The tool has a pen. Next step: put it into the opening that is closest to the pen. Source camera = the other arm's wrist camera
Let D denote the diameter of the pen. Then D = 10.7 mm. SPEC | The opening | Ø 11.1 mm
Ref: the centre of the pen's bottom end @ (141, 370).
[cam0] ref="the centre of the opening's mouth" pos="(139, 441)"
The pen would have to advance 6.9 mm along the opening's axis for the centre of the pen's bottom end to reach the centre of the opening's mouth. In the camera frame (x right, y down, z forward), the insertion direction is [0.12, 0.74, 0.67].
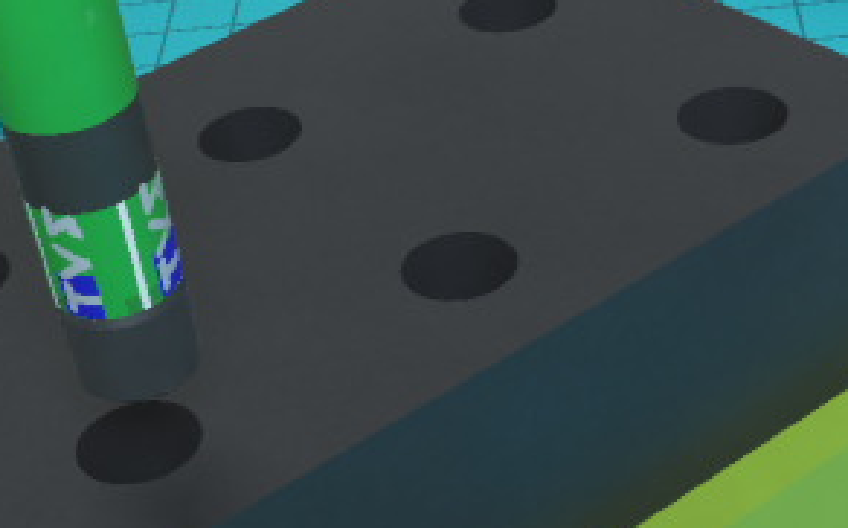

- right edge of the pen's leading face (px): (192, 357)
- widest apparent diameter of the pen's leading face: 104 px
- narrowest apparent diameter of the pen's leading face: 61 px
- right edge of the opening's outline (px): (201, 424)
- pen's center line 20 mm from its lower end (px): (85, 164)
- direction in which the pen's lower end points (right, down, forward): [0.12, 0.74, 0.67]
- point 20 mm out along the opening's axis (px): (84, 248)
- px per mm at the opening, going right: 11.7
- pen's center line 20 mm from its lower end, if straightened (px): (85, 164)
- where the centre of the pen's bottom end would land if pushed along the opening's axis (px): (159, 433)

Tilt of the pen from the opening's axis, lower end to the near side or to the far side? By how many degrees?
0.0 degrees
